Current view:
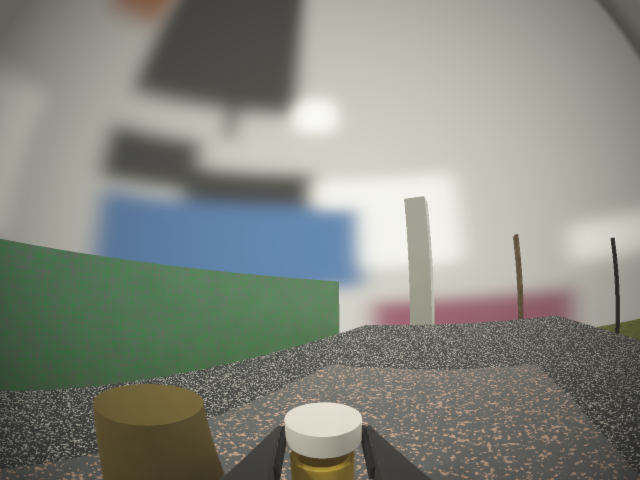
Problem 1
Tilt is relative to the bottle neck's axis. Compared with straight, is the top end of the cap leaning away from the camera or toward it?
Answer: Toward

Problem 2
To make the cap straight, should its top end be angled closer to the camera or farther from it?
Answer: It should be angled farther from the camera.

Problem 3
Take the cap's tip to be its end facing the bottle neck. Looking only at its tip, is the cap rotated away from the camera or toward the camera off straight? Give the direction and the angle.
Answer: Away from the camera, 2.9°

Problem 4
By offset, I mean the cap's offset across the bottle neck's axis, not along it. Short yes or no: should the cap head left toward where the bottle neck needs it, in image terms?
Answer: Yes

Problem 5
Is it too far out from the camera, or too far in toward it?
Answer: Too far out from the camera, 2.4 mm.
